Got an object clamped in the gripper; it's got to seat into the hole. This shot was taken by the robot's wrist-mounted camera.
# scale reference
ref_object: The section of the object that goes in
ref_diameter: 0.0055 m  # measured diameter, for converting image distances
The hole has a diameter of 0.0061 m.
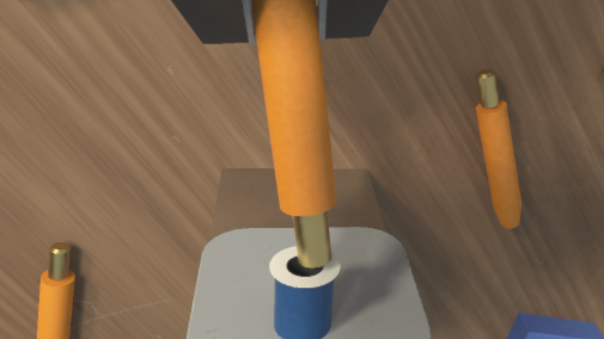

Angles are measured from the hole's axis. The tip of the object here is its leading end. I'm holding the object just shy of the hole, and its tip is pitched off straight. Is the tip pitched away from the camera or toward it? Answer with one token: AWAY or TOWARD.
TOWARD

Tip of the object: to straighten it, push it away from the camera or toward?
Away

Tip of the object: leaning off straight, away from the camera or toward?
Toward

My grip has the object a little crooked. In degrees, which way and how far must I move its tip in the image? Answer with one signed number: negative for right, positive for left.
8°

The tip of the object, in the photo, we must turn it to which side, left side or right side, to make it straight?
left

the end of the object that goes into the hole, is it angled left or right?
right

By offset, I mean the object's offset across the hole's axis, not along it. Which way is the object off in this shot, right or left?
It's off to the right.

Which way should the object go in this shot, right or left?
It should go left.
